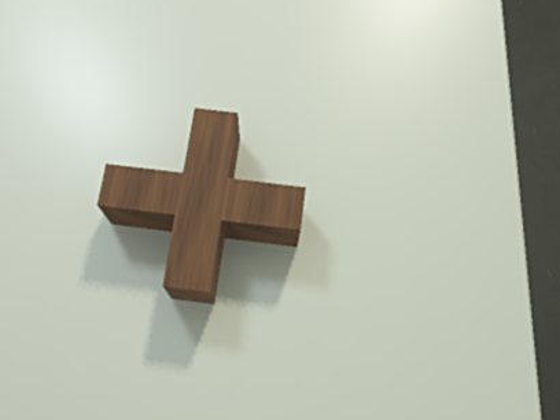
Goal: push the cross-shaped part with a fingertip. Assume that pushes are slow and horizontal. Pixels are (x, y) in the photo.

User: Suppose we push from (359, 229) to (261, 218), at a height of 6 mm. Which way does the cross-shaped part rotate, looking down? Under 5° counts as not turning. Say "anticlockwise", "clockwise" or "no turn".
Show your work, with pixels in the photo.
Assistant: In the photo, it goes mostly left.
The center of mass is at (204, 206). Projected to the push's height, it's at (205, 211).
The push's line passes through the center of mass.
Pushing left, through the center of mass, slides it with almost no turn.
Answer: no turn
